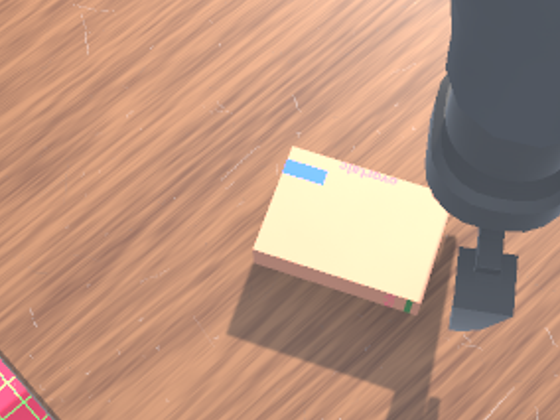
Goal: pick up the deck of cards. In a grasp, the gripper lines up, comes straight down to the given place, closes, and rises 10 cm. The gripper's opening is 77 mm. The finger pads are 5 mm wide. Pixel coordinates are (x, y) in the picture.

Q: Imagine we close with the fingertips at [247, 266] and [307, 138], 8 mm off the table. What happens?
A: It's held firmly, and lifts cleanly.
